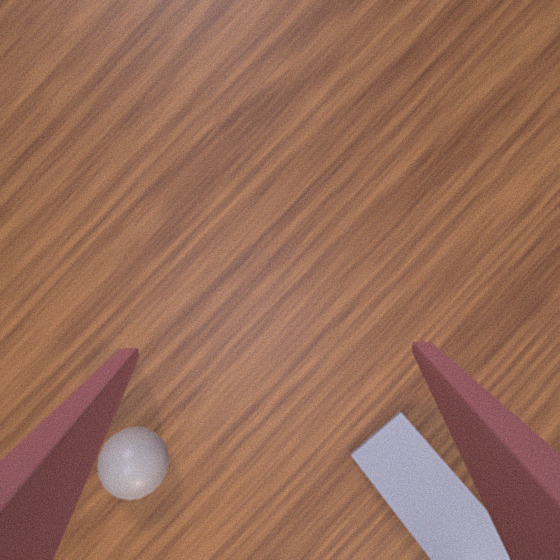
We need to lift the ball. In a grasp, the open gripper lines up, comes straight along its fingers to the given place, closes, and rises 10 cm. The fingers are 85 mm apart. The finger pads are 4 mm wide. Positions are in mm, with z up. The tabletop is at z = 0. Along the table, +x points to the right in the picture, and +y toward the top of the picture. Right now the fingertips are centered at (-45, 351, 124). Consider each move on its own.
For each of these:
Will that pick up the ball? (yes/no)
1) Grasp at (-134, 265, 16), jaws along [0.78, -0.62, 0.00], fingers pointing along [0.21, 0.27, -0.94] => no
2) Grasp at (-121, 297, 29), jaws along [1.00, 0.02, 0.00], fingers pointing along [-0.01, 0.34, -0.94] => no
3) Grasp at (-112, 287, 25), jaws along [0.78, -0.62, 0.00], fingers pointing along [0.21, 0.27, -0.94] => no
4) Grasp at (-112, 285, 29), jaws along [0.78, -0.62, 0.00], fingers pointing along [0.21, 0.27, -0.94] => no
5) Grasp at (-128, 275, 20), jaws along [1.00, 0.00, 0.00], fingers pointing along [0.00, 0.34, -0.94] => yes
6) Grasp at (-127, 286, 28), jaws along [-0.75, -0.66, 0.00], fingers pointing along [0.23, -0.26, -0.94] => no
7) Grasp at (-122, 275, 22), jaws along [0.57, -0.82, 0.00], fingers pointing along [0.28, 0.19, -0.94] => yes
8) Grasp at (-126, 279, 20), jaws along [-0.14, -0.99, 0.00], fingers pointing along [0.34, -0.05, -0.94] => yes
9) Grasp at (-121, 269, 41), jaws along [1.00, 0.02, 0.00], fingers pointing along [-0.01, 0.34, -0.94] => no
